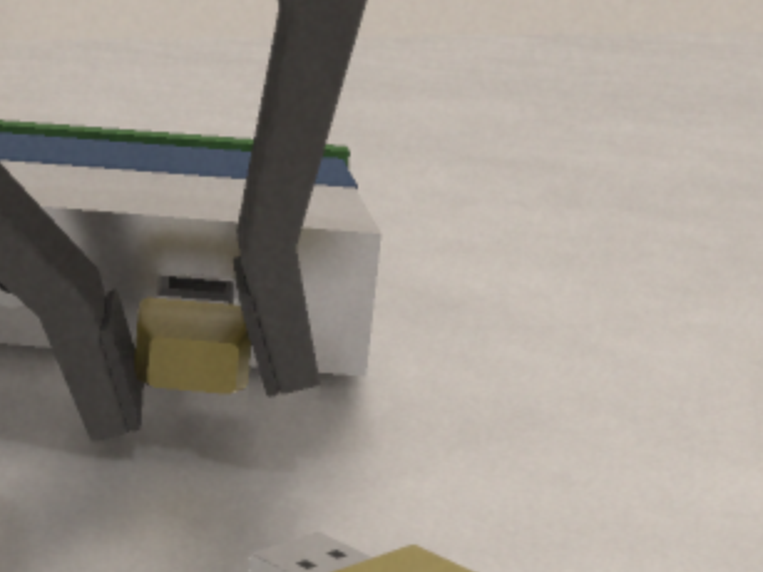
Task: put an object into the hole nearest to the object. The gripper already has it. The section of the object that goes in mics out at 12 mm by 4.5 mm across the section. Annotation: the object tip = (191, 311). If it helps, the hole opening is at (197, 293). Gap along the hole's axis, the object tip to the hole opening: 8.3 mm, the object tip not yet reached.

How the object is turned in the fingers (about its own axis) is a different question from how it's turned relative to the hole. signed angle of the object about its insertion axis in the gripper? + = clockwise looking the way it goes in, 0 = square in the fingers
+21°
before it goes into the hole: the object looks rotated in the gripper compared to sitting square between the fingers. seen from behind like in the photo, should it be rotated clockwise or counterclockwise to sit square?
counterclockwise
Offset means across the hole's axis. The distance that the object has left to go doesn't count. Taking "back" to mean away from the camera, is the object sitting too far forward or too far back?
too far back
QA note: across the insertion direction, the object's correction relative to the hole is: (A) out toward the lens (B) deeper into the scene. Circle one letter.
A
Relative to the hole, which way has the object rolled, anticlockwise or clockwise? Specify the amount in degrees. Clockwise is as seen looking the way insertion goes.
0°
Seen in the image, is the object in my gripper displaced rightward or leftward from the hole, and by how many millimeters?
Leftward, 1.0 mm
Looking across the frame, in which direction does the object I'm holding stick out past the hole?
To the left.
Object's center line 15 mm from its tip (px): (192, 337)
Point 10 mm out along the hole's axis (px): (197, 309)
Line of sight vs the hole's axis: 15°
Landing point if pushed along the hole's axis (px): (191, 298)
